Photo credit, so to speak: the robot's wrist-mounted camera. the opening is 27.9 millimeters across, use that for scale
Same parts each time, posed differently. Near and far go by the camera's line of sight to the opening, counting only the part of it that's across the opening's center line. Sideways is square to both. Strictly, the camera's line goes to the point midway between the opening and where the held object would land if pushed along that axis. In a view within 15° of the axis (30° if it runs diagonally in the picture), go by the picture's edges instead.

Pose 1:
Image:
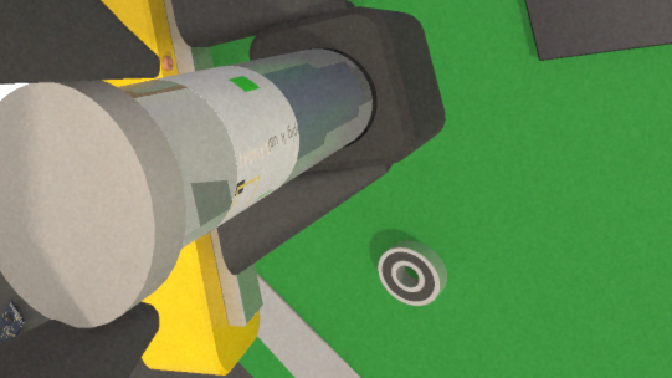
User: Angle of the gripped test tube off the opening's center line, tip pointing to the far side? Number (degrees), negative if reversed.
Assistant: -1

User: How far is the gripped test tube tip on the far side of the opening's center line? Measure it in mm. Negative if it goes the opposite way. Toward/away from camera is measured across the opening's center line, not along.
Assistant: 0

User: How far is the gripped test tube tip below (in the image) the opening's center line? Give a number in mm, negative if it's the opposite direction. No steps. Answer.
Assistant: 0

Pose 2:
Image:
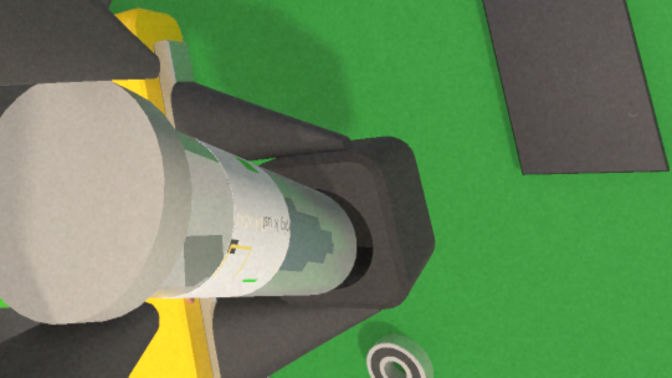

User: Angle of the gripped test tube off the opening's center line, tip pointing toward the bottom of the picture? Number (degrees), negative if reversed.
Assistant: 17

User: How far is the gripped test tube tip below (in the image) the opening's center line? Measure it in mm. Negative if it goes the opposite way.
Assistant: -3

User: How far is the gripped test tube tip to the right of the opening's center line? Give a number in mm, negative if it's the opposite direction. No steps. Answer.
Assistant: 0

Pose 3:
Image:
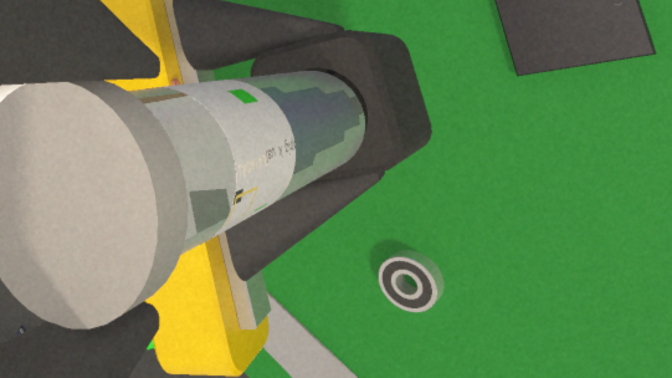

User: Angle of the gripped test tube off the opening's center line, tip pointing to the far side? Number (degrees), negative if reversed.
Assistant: 0

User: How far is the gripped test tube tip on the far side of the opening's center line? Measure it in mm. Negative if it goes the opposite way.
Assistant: -4

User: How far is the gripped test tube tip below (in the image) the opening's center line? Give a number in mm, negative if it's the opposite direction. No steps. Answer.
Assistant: 1

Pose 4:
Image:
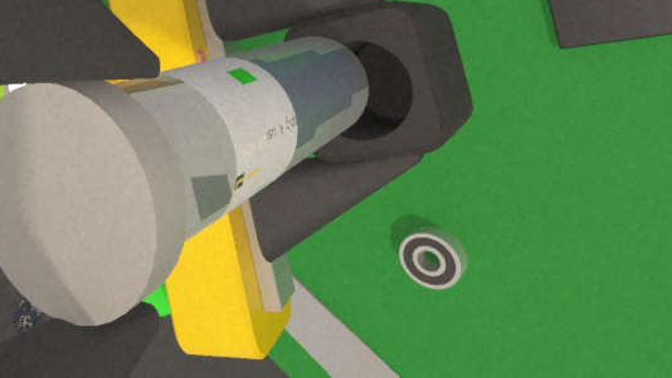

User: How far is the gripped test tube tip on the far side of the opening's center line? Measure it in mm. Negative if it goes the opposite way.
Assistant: 6

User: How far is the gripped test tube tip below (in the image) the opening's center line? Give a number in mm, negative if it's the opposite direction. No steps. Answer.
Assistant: -4

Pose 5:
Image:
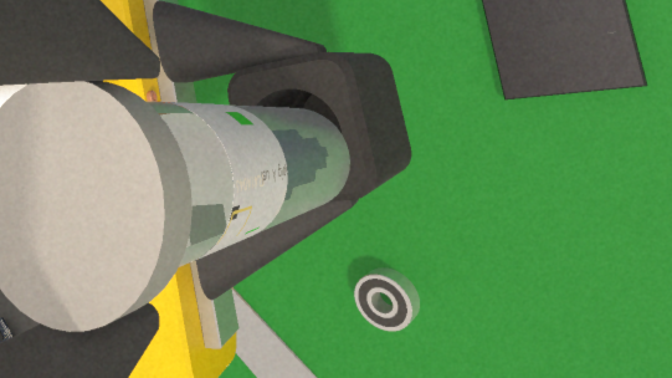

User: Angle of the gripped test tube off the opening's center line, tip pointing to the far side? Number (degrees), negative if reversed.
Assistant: 5

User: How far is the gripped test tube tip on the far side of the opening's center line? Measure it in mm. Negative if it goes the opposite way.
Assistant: -3

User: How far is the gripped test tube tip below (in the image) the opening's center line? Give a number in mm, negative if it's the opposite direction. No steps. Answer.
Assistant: 6
